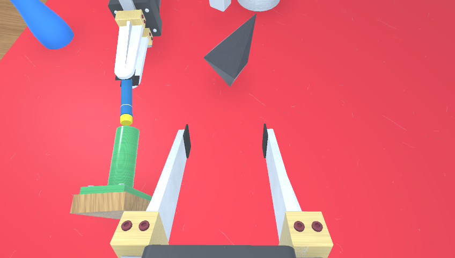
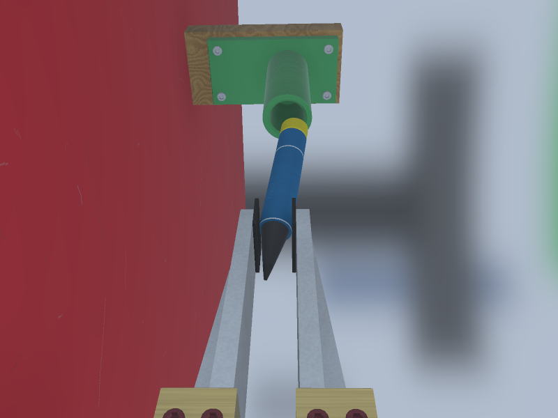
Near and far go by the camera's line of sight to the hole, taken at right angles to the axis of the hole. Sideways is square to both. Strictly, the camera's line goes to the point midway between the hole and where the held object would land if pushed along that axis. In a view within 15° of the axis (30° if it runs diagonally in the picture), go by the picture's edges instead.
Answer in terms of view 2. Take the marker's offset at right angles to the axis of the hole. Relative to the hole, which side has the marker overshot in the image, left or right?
Right

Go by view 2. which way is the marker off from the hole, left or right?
right

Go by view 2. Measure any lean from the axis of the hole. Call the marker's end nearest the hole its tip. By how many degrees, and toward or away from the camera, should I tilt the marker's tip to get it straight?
10 degrees, away from the camera.

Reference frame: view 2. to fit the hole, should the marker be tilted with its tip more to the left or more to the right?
left

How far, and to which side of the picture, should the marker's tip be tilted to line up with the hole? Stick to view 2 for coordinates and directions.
7° to the left

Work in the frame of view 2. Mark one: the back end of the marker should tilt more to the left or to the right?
right

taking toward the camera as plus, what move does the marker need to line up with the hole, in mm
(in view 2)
+1.5 mm
